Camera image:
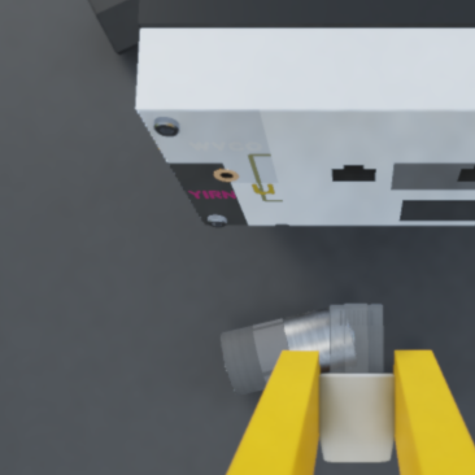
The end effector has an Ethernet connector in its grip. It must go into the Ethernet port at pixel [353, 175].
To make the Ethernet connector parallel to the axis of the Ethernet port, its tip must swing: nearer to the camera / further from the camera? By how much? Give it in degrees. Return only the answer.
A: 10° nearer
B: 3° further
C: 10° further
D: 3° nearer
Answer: C

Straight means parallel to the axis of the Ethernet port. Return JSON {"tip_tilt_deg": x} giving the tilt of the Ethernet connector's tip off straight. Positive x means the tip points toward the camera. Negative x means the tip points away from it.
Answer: {"tip_tilt_deg": 10}

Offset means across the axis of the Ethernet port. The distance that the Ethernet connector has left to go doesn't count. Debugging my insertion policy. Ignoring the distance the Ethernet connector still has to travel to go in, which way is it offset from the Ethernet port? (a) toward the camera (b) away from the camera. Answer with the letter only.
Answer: a

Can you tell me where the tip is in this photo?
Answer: (356, 306)

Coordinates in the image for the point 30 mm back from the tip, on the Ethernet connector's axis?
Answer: (357, 441)

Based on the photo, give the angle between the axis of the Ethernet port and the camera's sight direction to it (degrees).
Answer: 62°

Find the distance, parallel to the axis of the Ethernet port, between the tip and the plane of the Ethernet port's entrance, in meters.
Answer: 0.046 m

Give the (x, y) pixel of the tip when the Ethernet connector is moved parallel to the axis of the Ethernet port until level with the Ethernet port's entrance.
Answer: (356, 117)

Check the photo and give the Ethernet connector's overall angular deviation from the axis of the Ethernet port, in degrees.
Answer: 10°
